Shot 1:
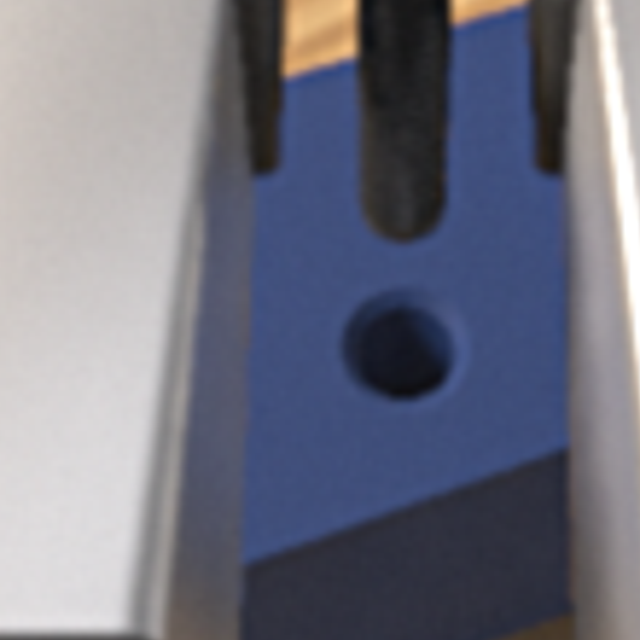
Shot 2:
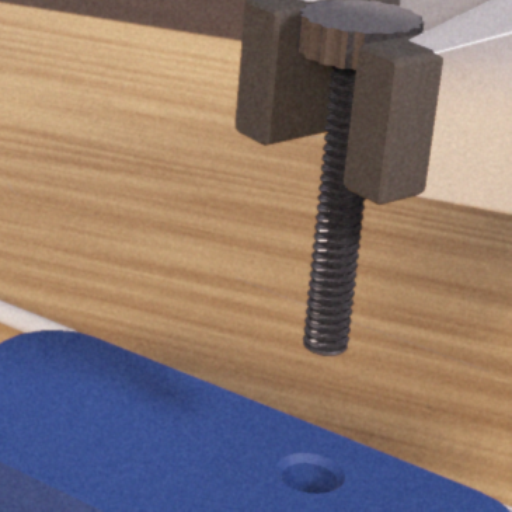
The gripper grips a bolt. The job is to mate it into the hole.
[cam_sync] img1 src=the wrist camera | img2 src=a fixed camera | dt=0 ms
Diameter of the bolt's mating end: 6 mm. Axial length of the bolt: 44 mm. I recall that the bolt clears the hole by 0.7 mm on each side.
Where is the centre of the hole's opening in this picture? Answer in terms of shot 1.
[405, 347]
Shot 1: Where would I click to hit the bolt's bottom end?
[402, 206]
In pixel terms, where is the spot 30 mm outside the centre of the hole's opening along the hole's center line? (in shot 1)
[405, 119]
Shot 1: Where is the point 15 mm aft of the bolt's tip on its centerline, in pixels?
[403, 80]
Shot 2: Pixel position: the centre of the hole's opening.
[310, 472]
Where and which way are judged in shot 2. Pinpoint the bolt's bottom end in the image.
[325, 346]
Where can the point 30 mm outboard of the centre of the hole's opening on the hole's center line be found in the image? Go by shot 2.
[332, 272]
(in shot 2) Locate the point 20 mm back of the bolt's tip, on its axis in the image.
[340, 204]
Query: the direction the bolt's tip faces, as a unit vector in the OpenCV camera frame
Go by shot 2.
[-0.03, 0.92, 0.38]
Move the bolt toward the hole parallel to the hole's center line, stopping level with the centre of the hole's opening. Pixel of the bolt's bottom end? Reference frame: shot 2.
[311, 473]
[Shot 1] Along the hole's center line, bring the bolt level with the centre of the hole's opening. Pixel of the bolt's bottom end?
[403, 347]
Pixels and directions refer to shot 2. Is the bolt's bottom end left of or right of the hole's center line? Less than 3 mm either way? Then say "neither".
neither
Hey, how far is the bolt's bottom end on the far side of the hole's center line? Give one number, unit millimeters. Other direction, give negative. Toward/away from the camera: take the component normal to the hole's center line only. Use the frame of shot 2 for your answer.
0
